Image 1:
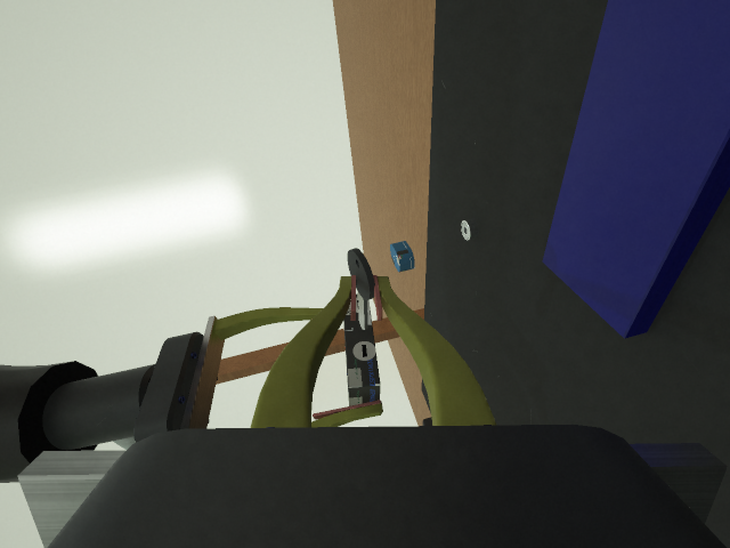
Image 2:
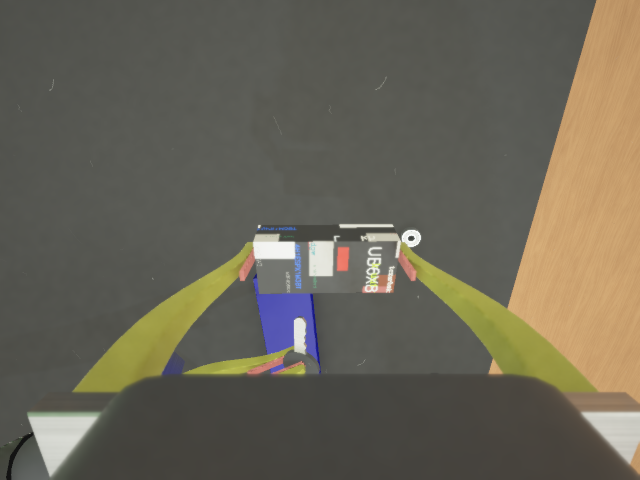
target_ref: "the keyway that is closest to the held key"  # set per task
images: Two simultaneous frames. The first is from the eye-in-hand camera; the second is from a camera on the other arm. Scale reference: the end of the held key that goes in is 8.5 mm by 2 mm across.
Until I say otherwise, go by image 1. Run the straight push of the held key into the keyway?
Not yet. Roll the held key 21° clockwise, as seen from its rear end. Shift the held key 1 mm right and 3 mm away from the camera. Then push it straight in.

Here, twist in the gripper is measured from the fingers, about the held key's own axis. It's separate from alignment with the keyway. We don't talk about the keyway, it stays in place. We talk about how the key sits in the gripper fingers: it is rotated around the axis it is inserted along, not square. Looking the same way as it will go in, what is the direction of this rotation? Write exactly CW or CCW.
CCW

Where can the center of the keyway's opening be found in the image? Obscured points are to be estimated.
[364, 350]

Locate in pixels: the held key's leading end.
[363, 327]

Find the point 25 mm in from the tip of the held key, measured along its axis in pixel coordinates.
[361, 298]

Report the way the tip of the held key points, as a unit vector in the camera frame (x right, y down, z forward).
[0.02, 0.71, 0.70]

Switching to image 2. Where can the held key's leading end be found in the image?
[300, 317]

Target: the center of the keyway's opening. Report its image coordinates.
[303, 281]

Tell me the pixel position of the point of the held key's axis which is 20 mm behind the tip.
[300, 341]

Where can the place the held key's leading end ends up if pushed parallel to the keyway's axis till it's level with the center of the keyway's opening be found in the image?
[299, 282]

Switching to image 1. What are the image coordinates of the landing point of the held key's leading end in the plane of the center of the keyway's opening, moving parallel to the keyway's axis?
[363, 354]

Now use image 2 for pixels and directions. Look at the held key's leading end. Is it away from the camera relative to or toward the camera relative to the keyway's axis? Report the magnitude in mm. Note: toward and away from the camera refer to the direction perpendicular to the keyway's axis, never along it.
1 mm toward
